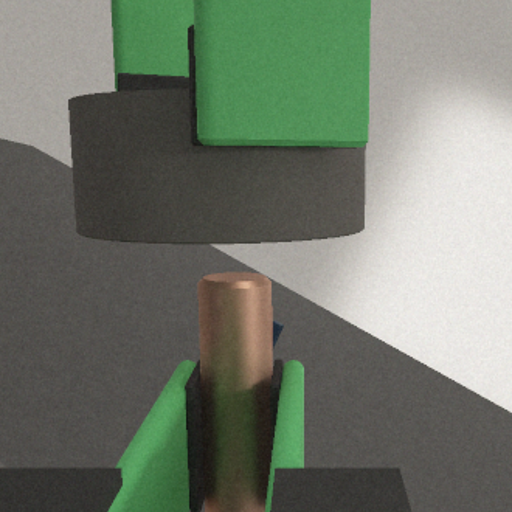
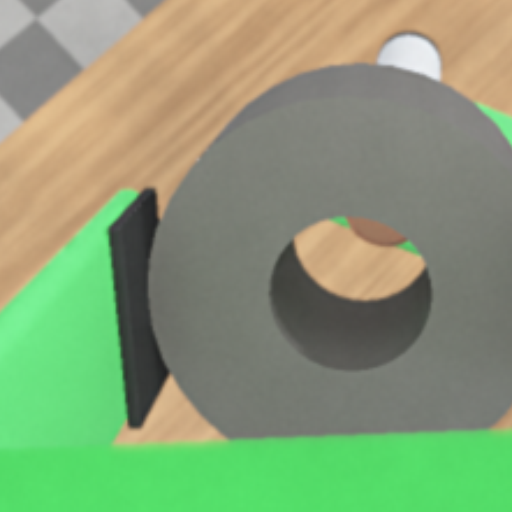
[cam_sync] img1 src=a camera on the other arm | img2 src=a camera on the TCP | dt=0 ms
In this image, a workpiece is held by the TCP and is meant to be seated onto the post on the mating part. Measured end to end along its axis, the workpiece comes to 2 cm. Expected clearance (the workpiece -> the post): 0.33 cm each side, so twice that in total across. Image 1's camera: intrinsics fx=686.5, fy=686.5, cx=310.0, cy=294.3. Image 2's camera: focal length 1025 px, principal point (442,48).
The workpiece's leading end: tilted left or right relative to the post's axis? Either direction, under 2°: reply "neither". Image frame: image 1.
neither

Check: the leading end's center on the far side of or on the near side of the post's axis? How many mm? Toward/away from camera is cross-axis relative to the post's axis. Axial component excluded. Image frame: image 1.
2.2 mm to the far side

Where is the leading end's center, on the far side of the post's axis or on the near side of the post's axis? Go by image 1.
Far side
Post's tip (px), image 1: (234,276)
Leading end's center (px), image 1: (224,228)
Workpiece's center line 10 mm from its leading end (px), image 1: (222,167)
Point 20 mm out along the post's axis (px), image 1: (232,152)
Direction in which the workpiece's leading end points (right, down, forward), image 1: [0.00, 0.98, 0.18]
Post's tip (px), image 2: (385,208)
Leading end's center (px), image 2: (363,233)
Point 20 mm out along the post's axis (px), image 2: (376,262)
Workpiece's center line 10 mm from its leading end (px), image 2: (357,262)
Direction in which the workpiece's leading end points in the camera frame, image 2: [0.00, -0.18, 0.98]
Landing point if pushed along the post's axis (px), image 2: (367,214)
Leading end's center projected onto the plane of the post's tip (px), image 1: (225,275)
